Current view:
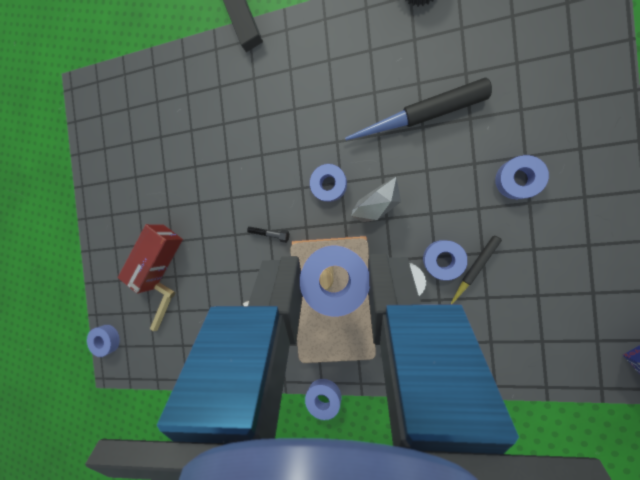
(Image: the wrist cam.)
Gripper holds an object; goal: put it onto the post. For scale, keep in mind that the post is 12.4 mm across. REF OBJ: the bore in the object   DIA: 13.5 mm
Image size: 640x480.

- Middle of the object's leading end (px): (333, 277)
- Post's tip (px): (322, 280)
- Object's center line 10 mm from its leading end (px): (334, 281)
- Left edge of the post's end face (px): (312, 280)
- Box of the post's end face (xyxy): [312, 270, 331, 289]
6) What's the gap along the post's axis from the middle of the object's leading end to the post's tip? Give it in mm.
Can't tell exactly when looking along the axis: roughly 19 to 36 mm. A side view would settle it.
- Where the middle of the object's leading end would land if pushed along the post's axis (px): (333, 269)
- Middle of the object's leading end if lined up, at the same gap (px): (319, 290)
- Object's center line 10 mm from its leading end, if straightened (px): (333, 281)
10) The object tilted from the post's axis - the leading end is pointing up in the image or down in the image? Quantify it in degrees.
0.0 deg
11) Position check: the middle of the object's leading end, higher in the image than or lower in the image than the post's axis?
Higher
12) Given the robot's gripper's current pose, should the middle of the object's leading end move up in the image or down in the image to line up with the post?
Down
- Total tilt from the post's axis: 2.9 deg
